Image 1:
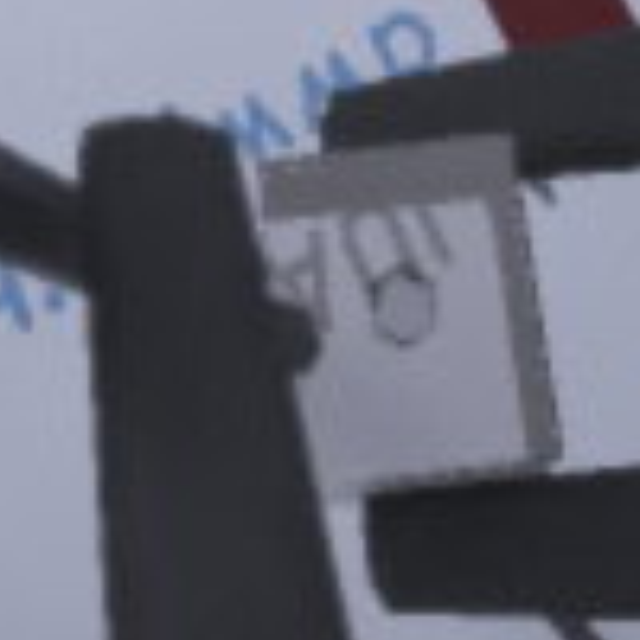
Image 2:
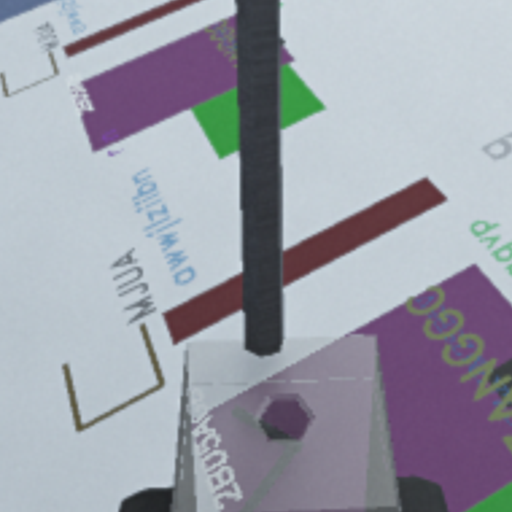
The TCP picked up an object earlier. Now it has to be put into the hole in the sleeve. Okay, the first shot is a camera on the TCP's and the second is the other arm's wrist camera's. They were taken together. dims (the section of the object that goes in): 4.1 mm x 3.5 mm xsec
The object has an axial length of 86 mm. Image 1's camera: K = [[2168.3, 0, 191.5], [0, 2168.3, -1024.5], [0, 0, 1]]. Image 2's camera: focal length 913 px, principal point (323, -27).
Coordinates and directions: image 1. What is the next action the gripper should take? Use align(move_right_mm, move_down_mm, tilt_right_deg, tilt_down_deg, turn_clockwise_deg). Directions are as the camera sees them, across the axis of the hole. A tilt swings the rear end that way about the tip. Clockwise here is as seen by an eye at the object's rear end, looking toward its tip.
align(7.3, -2.4, 10, -1, 20)
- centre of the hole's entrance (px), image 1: (404, 302)
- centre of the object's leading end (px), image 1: (294, 343)
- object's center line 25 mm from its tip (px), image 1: (214, 305)
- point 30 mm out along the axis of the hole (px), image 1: (421, 230)
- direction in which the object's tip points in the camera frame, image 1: [0.22, 0.58, 0.78]
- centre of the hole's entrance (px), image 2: (284, 417)
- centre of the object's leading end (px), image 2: (264, 345)
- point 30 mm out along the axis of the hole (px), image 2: (285, 147)
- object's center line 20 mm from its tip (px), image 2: (260, 158)
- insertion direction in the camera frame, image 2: [-0.02, 0.89, 0.46]
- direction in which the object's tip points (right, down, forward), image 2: [0.00, 0.96, 0.29]
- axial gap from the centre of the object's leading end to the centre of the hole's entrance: 0.5 mm
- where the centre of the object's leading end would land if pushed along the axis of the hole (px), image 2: (264, 348)
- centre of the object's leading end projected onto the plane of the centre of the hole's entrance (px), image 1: (294, 344)
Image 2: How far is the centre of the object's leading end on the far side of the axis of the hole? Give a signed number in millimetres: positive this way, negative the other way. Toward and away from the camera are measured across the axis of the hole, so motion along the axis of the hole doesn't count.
7.5
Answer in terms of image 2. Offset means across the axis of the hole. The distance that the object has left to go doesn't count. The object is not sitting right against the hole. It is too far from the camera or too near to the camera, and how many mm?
Too far from the camera, by 7.5 mm.
